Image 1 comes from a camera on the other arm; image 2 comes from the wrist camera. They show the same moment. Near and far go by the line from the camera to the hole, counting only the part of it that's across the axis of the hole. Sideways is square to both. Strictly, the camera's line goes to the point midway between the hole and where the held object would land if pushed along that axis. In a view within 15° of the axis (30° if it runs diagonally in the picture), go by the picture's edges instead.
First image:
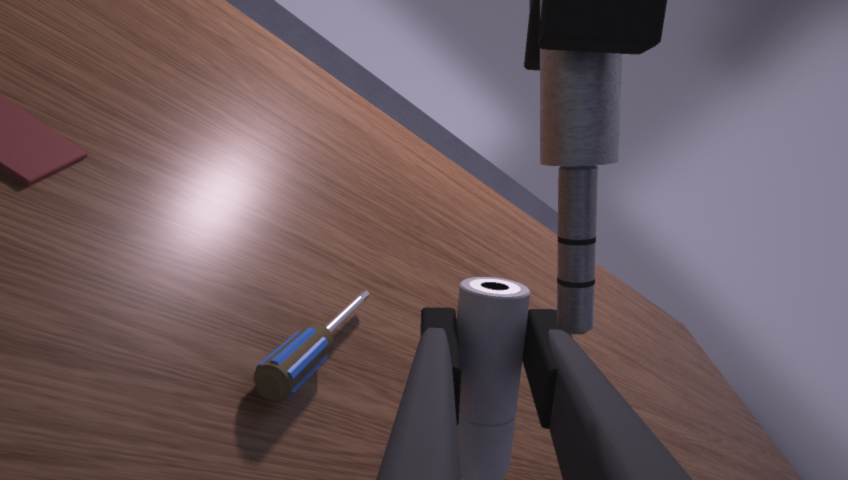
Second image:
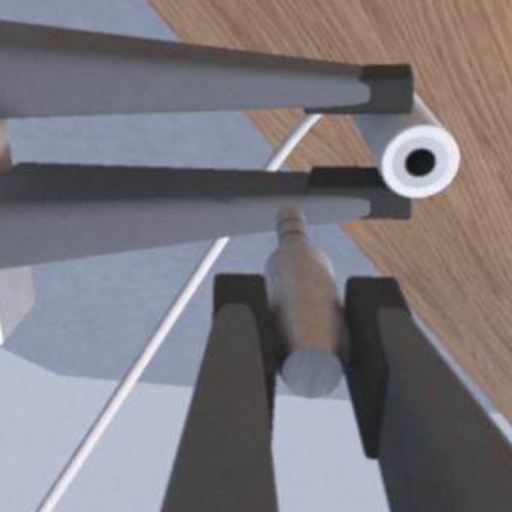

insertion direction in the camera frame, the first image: [-0.07, 0.98, 0.20]
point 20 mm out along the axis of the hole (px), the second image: (446, 203)
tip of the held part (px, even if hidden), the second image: (289, 217)
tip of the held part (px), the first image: (574, 329)
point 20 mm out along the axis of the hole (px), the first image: (503, 202)
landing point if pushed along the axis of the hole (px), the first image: (573, 335)
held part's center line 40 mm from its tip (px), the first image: (579, 100)
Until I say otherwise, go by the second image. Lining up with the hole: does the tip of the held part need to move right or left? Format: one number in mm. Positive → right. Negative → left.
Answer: 30.1
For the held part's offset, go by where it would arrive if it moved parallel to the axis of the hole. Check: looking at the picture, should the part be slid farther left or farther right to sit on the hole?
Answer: Farther right
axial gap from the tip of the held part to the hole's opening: 1.1 mm
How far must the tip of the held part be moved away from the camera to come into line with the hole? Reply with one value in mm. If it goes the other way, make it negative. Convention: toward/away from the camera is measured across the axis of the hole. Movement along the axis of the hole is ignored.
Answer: -0.3
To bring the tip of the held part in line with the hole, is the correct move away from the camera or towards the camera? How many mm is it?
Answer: towards, 0.3 mm
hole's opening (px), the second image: (420, 162)
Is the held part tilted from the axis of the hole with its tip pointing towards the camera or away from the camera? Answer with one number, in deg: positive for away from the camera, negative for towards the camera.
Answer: 7
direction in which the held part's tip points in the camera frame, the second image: [0.06, -0.27, 0.96]
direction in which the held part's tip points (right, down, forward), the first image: [0.05, 0.97, 0.24]
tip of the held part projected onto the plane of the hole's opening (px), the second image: (289, 215)
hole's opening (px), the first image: (494, 286)
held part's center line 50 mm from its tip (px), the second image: (305, 326)
